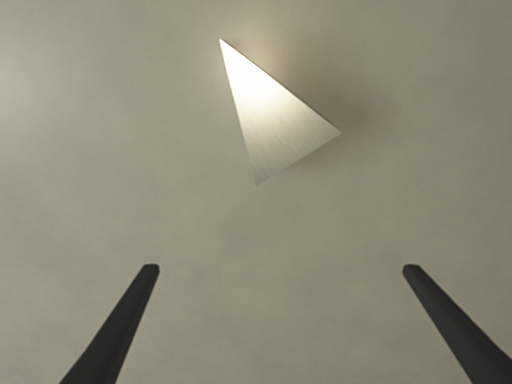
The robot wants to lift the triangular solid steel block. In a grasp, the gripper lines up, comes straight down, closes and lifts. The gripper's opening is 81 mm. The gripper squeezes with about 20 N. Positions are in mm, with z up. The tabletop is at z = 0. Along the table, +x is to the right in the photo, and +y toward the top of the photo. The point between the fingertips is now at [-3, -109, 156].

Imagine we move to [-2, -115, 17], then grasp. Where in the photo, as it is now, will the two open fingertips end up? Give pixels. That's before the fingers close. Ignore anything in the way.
[212, 157] and [320, 158]

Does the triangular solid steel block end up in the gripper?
No
